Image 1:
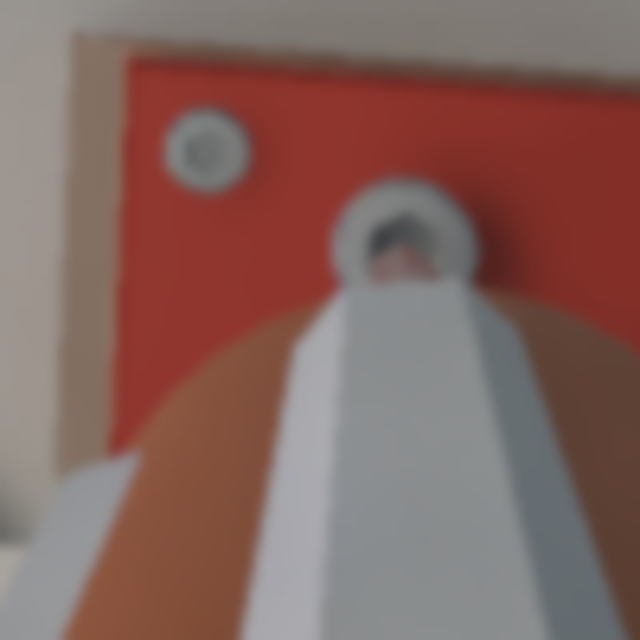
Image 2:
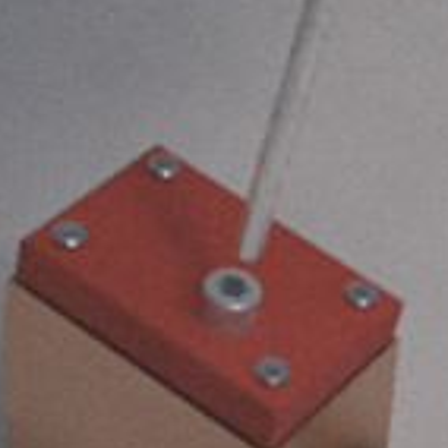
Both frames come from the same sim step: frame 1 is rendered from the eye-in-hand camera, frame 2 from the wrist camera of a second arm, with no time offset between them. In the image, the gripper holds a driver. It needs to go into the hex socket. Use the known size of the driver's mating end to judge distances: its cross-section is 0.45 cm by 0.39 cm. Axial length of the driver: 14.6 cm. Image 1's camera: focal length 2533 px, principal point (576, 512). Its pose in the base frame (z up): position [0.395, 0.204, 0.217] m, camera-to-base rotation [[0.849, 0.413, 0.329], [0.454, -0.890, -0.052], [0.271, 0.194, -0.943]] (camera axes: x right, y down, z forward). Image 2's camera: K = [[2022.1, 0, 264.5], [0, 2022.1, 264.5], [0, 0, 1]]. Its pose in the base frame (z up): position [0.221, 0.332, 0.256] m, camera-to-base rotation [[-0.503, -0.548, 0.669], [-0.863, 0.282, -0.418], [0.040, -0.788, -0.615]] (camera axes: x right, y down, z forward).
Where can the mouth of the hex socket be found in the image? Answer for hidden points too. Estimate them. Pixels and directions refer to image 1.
(405, 253)
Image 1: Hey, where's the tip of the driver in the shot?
(401, 280)
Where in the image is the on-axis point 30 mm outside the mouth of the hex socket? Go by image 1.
(428, 304)
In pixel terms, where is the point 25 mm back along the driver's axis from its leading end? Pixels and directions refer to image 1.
(407, 348)
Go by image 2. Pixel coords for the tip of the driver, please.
(247, 252)
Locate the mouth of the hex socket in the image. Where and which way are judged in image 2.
(233, 286)
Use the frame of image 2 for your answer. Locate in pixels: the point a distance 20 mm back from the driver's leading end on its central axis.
(276, 153)
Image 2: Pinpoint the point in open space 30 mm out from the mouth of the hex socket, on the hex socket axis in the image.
(267, 140)
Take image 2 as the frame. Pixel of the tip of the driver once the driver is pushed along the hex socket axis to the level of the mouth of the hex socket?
(239, 285)
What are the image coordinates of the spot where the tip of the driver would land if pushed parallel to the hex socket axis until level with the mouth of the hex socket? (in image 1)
(397, 269)
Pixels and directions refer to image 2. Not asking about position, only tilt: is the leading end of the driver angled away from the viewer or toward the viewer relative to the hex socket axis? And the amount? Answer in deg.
toward, 1.4°
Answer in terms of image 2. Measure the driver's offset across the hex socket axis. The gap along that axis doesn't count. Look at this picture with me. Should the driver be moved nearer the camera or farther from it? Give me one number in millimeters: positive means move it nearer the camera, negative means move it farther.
+0.7 mm
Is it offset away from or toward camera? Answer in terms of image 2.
Away
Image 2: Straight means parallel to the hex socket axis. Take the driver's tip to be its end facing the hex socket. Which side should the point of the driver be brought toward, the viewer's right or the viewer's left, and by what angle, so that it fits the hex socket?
The viewer's right, 2.4°
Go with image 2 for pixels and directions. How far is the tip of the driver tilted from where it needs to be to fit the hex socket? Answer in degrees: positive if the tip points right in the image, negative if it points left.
-2.4°
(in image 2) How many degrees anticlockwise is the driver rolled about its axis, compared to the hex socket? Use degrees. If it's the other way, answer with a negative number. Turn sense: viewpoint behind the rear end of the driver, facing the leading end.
0.5
